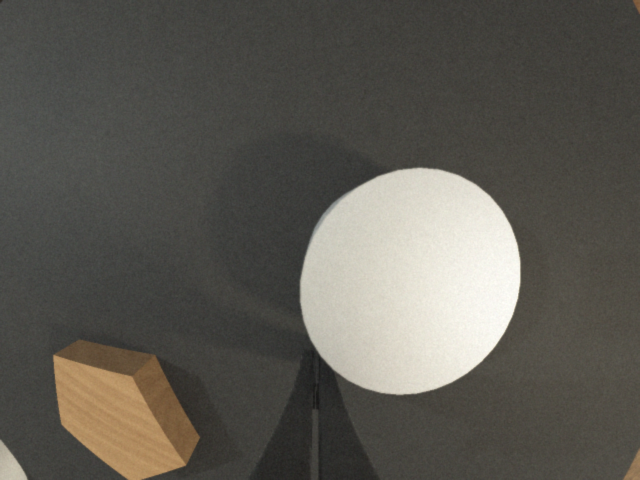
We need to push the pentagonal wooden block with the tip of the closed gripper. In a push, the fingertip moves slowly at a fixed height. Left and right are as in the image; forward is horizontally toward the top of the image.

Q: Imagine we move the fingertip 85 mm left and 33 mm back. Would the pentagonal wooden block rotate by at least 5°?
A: No

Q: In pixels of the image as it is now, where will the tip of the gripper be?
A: (140, 405)

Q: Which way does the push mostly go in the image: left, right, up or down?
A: left

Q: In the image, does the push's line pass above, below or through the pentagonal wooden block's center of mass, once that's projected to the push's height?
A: Through it
